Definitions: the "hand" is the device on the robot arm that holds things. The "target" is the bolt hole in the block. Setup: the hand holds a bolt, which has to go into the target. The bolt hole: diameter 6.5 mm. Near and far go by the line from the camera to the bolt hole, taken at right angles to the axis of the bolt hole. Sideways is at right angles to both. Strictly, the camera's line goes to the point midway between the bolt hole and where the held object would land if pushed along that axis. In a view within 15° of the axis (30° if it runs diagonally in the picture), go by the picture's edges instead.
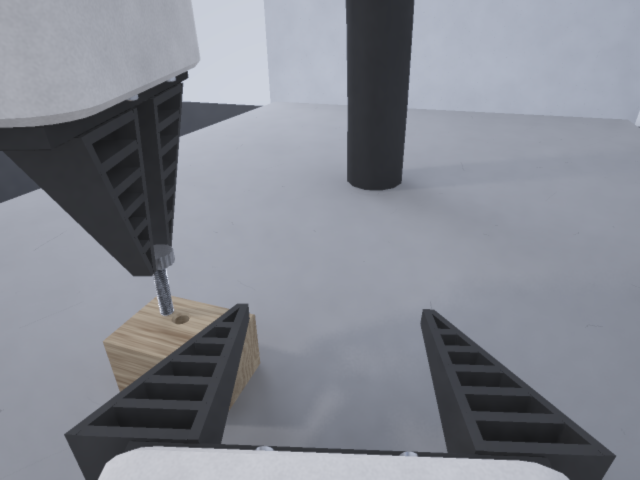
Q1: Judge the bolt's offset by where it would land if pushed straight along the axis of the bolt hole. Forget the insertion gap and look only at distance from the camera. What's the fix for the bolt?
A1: Move it toward the camera.
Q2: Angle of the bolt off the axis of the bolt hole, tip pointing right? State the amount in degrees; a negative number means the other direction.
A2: -2
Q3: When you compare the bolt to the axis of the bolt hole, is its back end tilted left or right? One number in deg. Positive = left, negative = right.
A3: -2
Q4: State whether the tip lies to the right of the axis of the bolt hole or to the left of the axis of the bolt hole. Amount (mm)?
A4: left, 5 mm
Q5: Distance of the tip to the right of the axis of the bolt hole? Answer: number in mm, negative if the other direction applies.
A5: -5
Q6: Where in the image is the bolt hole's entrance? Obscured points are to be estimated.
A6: (181,318)
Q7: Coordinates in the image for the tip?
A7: (167,312)
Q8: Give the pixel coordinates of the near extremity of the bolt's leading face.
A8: (168,315)
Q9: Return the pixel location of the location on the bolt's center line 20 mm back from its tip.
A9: (159,274)
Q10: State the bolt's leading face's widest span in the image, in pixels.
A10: 14 px
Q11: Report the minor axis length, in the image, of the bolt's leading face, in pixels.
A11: 7 px
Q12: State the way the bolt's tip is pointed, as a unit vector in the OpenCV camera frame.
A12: [0.00, 0.90, 0.43]
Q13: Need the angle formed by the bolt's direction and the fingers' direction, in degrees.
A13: 5°
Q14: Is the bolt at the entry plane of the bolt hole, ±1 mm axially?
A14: yes
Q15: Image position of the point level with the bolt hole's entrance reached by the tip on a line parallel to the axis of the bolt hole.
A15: (167,312)
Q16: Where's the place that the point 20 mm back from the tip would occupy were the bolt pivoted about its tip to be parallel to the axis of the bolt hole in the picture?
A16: (158,275)
